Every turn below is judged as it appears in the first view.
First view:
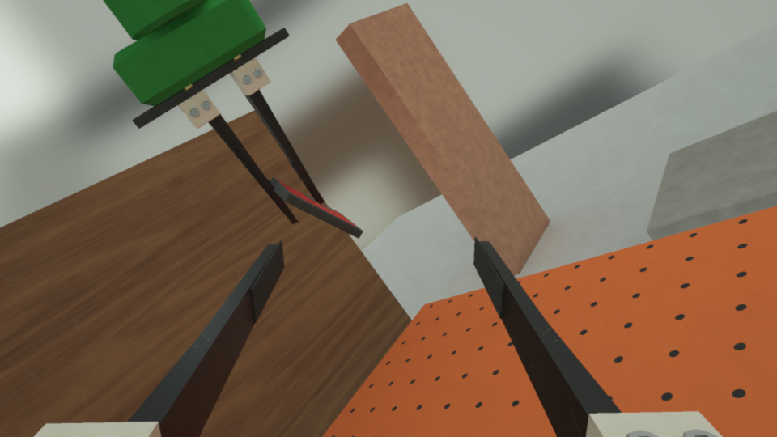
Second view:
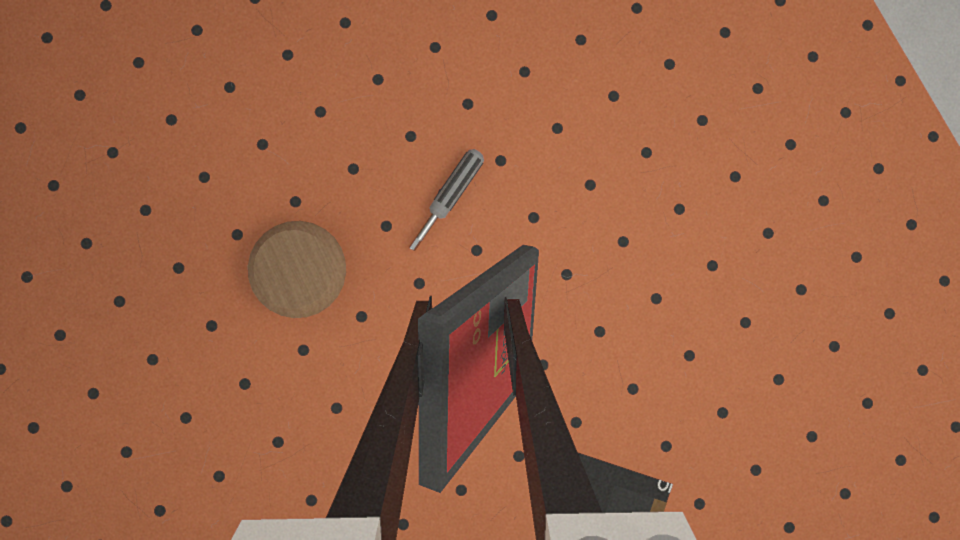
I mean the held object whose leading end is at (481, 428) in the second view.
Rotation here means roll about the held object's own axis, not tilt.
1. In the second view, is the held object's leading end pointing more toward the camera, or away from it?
away

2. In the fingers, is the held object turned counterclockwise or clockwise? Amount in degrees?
27° counterclockwise
